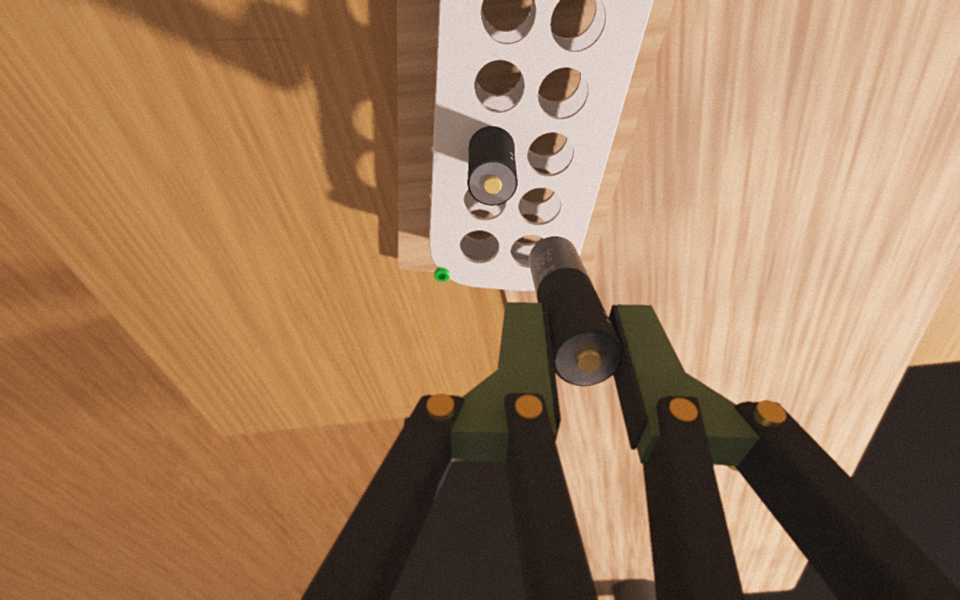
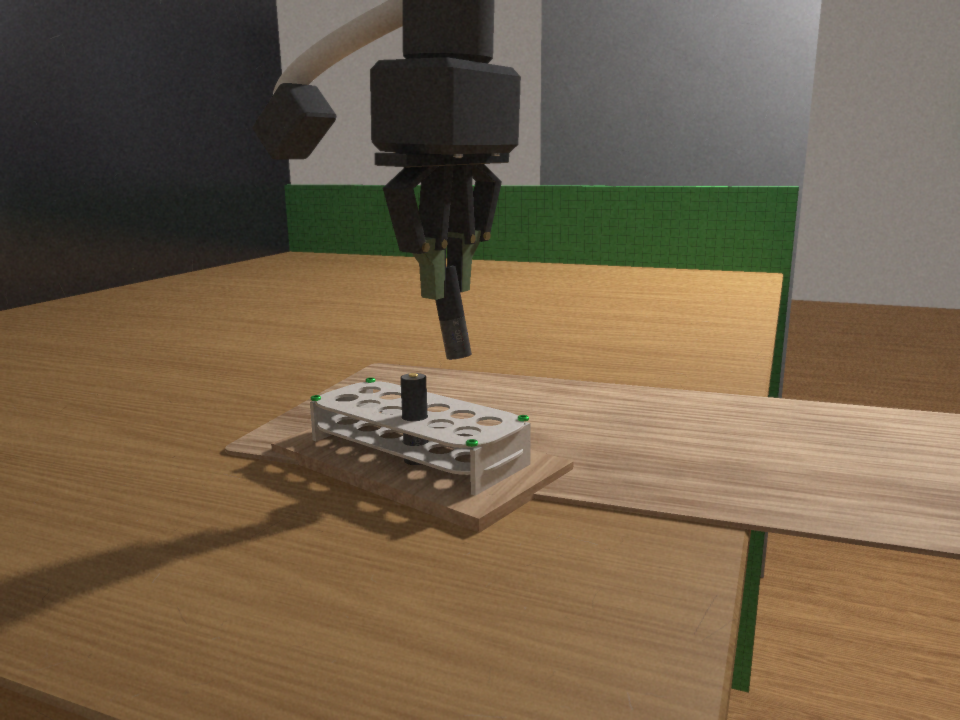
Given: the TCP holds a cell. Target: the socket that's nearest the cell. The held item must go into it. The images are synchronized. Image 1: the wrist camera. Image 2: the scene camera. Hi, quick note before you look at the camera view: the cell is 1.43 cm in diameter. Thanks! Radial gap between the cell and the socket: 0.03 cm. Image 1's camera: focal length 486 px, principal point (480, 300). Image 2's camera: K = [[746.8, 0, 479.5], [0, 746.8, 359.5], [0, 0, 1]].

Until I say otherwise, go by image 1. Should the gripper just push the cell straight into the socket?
No. Swing the cell's back end 4 degrees left and 12 degrees away from the camera, pivoting on its tip. Move the cell 1.3 mm left and 1.6 mm away from the camera. Then push it straight in.

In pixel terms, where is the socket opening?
(539, 207)

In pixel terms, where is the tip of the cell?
(552, 258)

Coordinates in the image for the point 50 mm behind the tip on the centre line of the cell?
(587, 359)

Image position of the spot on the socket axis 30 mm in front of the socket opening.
(548, 258)

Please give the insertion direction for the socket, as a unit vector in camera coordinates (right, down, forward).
[0.01, -0.65, 0.76]

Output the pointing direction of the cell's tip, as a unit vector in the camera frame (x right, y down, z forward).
[-0.01, -0.48, 0.88]

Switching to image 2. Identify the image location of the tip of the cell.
(459, 357)

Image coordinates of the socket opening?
(462, 414)

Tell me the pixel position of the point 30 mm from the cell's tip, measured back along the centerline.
(449, 303)

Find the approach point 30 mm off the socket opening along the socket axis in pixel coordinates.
(461, 362)

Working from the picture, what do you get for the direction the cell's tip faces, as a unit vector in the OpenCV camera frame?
[0.18, 0.97, 0.14]

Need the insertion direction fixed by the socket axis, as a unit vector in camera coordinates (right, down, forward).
[0.01, 0.96, 0.27]

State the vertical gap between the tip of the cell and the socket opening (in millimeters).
32.8 mm

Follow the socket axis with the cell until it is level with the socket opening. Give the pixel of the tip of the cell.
(460, 413)

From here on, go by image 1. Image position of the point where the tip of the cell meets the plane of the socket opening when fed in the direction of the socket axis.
(542, 202)

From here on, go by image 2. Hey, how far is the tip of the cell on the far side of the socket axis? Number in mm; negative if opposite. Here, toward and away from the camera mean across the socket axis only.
1.8

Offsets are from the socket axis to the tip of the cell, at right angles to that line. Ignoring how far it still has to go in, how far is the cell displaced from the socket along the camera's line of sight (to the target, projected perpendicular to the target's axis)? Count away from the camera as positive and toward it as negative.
+1.8 mm
